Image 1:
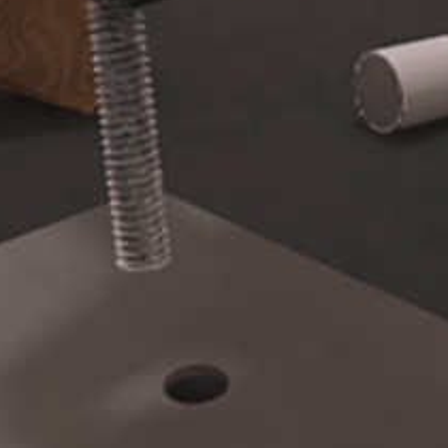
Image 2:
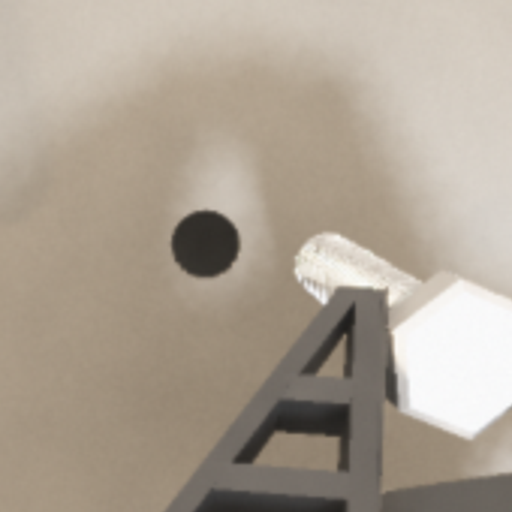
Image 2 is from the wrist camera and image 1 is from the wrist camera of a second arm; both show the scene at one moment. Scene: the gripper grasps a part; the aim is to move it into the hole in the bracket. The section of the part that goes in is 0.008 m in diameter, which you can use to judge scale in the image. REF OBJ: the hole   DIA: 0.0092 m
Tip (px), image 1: [144, 263]
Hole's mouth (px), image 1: [196, 383]
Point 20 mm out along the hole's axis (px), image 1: [187, 255]
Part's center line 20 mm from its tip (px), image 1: [128, 129]
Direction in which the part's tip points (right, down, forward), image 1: [0.08, 0.97, 0.22]
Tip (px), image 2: [326, 264]
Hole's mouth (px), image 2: [205, 244]
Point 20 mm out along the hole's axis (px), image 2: [207, 265]
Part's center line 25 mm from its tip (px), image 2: [384, 304]
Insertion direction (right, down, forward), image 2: [-0.01, -0.18, 0.98]
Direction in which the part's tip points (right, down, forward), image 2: [-0.16, -0.22, 0.96]
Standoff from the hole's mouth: 12.3 mm
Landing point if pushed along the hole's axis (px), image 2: [316, 251]
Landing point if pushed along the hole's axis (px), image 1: [150, 335]
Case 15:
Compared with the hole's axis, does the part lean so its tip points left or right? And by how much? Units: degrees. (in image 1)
2° right
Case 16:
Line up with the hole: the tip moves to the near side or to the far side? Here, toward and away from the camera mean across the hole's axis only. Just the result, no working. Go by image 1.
Near side
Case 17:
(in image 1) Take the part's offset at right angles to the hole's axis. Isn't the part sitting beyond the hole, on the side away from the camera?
Yes
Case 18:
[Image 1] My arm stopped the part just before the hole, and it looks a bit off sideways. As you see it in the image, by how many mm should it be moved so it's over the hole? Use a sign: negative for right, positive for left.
-6.0 mm
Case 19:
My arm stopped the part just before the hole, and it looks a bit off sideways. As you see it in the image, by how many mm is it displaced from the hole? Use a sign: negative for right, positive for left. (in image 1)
+6.0 mm
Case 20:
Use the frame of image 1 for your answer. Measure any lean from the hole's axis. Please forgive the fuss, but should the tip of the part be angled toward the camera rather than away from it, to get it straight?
No
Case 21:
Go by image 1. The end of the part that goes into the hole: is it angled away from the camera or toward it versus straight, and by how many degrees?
Toward the camera, 9°
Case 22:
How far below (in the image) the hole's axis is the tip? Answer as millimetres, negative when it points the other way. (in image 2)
0.9
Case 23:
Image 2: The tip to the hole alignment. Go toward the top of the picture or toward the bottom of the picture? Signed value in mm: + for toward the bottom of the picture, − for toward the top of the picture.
-0.9
